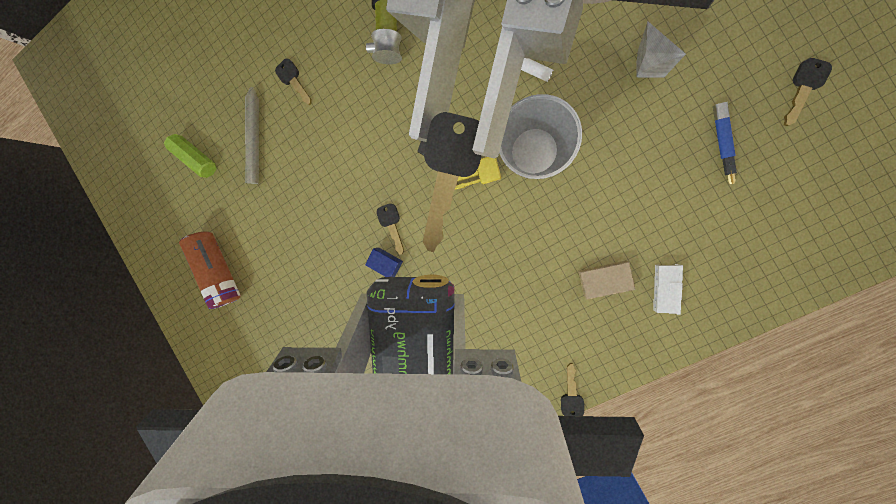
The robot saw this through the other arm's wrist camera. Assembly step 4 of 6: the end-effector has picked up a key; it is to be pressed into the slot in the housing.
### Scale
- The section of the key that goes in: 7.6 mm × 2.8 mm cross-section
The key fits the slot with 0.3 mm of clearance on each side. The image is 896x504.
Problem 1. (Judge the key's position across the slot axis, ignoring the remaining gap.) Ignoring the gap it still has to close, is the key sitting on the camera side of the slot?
No

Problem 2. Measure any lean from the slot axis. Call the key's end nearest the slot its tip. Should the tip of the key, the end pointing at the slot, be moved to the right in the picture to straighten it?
Yes
